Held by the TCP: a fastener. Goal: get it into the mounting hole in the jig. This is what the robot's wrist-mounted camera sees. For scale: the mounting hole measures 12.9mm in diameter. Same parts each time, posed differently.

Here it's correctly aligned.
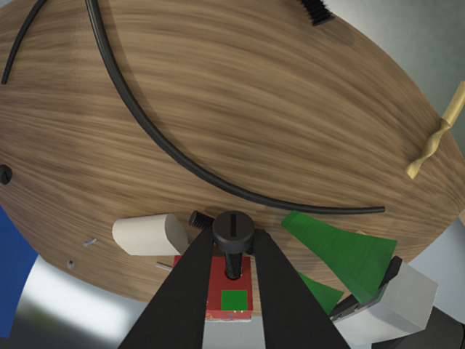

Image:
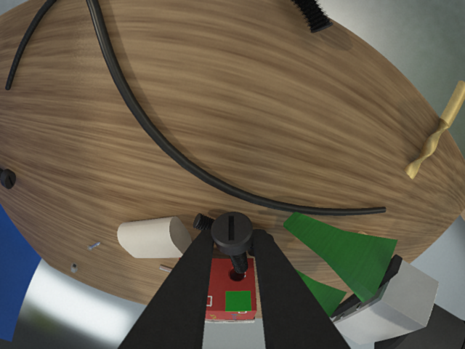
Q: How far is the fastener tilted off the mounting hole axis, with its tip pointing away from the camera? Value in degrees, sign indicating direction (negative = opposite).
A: 6
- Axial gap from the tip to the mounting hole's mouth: 3.6 mm

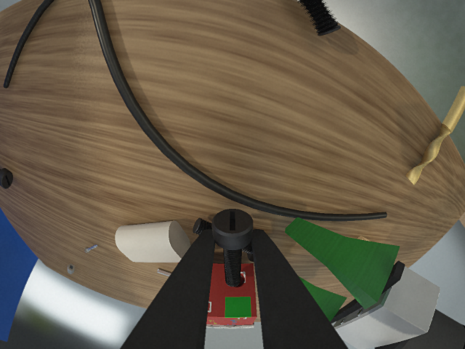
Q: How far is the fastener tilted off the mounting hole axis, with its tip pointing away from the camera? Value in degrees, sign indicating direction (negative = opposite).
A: -8
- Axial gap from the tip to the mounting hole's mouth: 5.4 mm

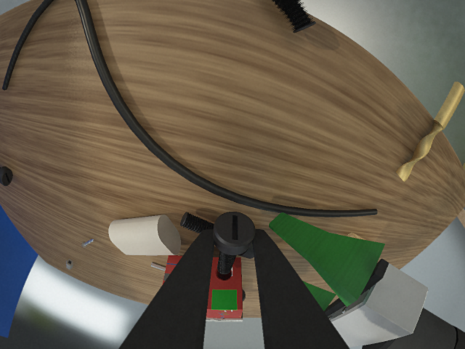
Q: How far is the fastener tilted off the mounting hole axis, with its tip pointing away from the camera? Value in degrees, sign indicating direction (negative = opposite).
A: 5
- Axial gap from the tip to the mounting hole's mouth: 4.7 mm

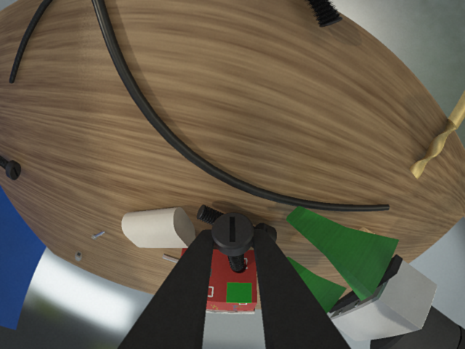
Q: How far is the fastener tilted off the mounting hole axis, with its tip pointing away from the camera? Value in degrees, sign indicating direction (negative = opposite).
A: 6
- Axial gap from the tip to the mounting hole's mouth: 1.2 mm
